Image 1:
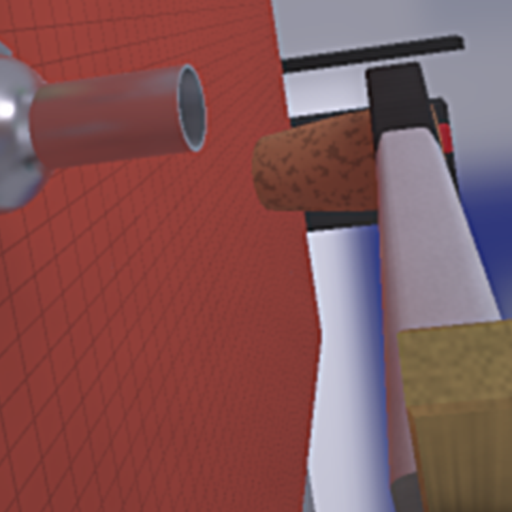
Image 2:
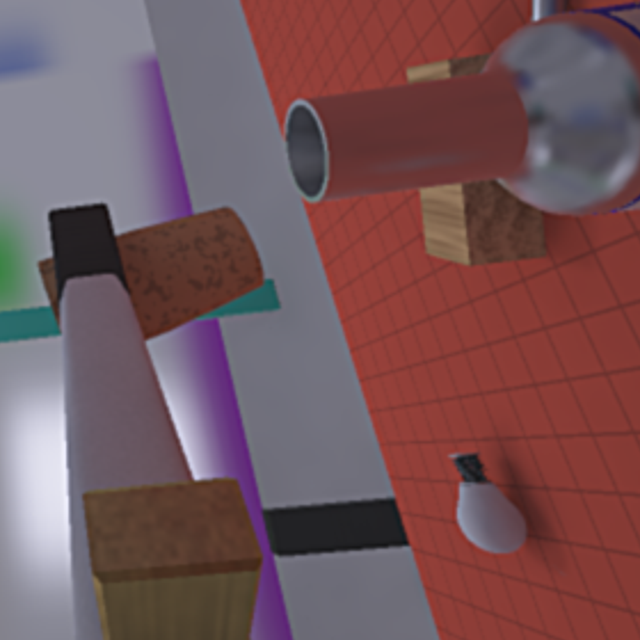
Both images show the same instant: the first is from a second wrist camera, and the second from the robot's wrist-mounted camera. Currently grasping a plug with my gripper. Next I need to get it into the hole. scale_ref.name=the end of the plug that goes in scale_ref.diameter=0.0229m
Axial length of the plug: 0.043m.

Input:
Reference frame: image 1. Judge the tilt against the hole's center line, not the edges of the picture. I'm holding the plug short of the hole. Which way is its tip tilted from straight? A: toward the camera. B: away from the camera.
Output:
B
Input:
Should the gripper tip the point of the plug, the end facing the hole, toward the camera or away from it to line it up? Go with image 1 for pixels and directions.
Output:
Toward the camera
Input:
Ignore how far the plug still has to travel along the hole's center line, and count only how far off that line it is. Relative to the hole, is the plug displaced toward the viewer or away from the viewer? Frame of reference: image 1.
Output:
Toward the viewer
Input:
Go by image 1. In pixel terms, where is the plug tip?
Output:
(268, 173)
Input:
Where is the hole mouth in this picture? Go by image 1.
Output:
(192, 107)
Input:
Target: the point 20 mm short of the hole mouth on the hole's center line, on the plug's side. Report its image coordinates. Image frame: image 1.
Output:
(258, 98)
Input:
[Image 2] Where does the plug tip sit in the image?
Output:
(242, 246)
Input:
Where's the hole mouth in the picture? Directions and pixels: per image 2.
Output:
(304, 151)
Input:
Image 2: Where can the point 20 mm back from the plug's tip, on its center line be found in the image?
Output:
(154, 278)
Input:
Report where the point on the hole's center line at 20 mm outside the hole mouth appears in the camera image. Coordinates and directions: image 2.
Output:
(223, 162)
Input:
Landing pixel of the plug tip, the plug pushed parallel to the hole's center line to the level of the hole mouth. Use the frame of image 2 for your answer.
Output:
(362, 230)
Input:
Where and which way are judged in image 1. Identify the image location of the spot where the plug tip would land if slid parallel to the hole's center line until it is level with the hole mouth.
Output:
(172, 184)
